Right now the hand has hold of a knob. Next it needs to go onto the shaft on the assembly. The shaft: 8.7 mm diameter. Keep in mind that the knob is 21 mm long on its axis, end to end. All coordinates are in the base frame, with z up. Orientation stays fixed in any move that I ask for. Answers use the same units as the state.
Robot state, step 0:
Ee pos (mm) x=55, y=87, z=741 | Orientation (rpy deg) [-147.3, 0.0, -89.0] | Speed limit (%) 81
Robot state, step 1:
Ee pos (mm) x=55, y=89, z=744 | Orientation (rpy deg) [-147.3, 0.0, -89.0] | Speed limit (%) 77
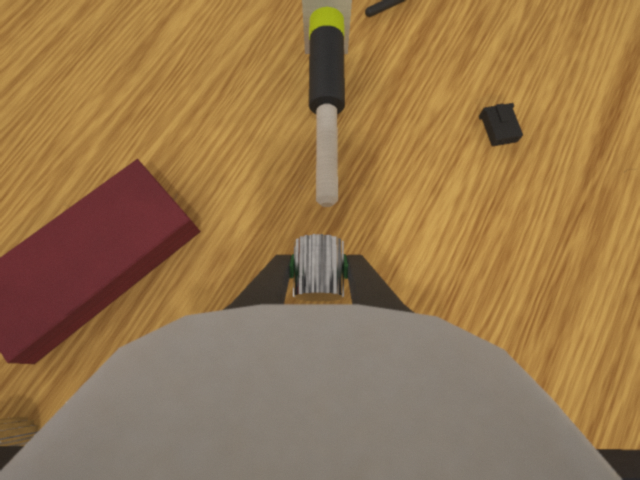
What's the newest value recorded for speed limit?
77%
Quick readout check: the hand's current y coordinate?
89 mm
